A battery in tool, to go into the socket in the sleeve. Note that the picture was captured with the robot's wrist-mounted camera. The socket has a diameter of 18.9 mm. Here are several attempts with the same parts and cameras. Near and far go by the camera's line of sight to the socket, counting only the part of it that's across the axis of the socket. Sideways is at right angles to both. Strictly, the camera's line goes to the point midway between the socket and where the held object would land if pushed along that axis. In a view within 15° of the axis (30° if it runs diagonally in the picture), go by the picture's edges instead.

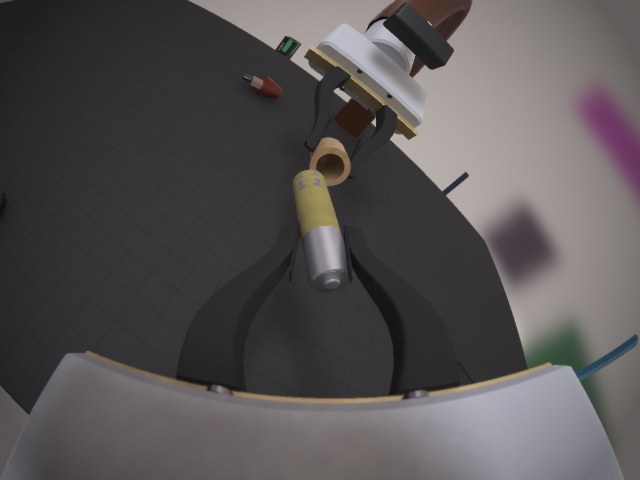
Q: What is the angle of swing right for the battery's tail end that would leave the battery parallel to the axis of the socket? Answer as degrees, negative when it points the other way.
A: -7.2

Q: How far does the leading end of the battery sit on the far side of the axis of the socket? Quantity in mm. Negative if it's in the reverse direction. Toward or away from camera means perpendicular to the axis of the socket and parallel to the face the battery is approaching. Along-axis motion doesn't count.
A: -1.2

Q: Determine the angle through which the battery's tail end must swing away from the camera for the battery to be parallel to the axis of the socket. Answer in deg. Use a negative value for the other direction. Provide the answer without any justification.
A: -16.3

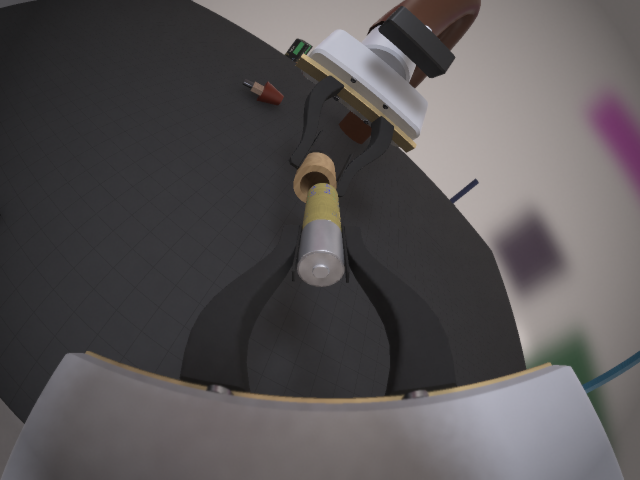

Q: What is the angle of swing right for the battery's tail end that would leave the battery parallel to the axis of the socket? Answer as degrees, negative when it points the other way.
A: 0.0

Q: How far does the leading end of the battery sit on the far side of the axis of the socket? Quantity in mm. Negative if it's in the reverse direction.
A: +1.8

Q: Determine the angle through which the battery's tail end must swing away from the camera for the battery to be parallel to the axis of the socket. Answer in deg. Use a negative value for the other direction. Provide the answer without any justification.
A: 0.0

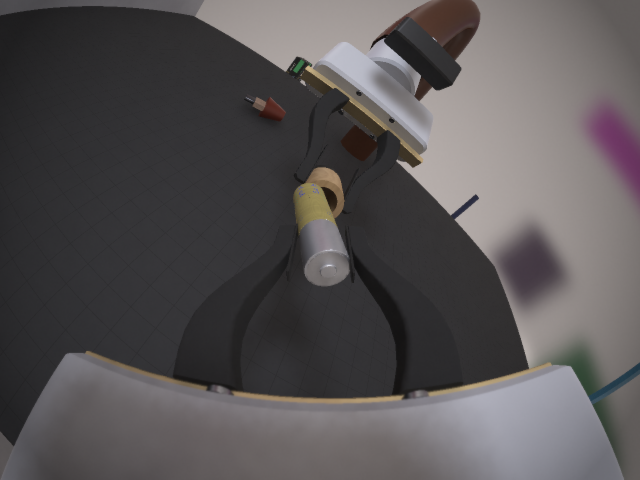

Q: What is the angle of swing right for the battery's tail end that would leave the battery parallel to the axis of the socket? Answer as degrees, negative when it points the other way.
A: -9.9

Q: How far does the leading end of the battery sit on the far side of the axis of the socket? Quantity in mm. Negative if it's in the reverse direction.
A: -2.9

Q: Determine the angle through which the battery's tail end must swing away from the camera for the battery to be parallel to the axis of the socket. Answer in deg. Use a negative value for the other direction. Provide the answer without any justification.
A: -3.5

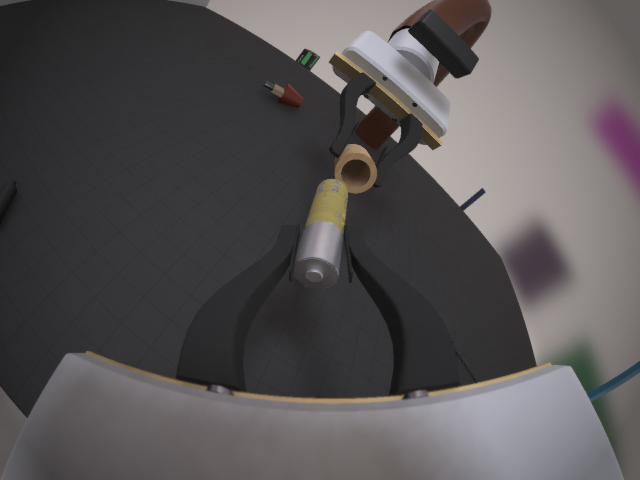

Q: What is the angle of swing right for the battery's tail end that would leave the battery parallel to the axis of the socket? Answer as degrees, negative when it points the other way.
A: +7.2

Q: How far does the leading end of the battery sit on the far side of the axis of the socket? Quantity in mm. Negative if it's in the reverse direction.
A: +3.7

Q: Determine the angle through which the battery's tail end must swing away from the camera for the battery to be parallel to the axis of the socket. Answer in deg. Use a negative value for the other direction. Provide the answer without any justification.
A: -6.4

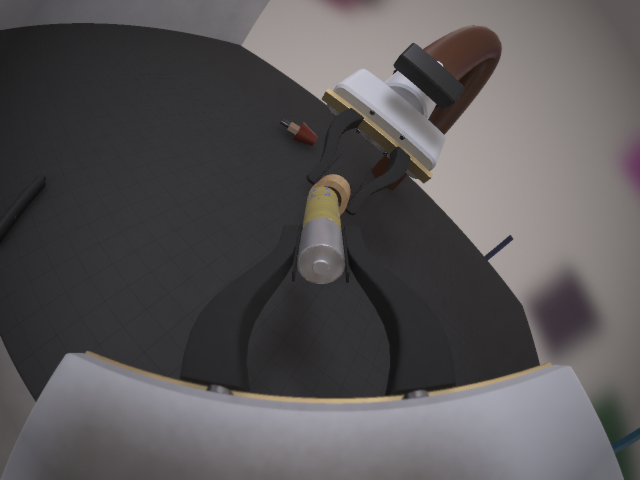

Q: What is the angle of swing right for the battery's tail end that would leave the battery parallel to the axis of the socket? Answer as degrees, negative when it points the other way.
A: -9.0

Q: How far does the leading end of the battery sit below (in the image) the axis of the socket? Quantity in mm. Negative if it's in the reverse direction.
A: -4.6

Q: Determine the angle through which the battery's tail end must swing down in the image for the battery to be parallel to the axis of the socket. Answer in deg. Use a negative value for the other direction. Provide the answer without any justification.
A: -7.9

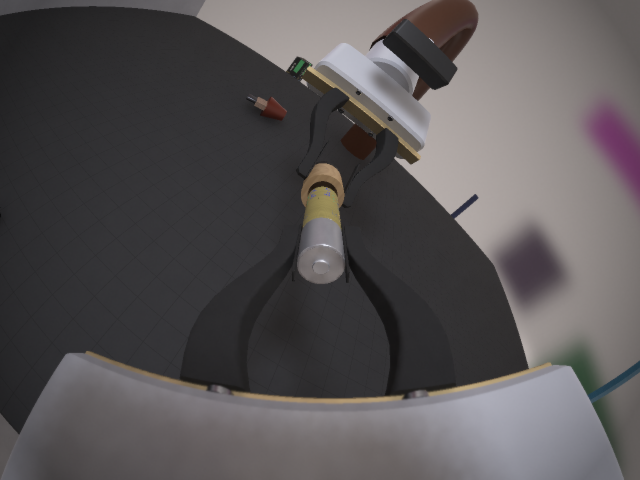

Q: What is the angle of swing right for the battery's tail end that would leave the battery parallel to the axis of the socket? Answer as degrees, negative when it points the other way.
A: 0.0

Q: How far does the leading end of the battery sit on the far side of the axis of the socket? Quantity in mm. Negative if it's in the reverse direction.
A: 0.0

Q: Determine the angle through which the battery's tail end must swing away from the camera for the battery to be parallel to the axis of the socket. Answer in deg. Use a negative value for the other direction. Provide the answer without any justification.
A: 0.0

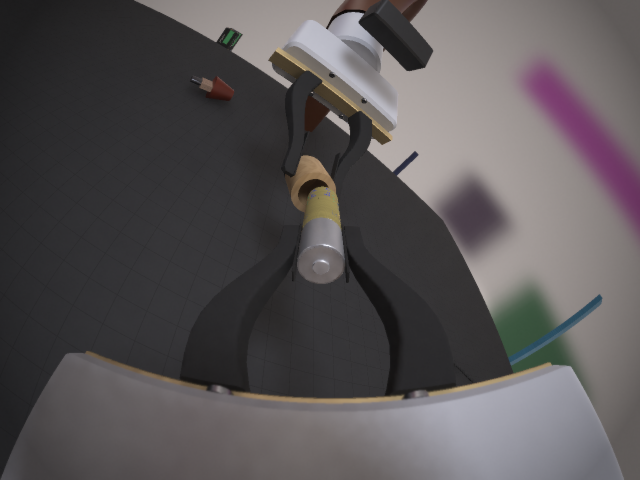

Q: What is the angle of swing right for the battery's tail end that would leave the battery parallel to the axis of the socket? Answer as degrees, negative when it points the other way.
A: +10.3

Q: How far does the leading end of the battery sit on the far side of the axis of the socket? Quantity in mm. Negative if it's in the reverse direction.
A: +5.4

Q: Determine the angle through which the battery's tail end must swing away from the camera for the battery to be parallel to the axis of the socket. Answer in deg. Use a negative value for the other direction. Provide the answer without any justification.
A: +12.8
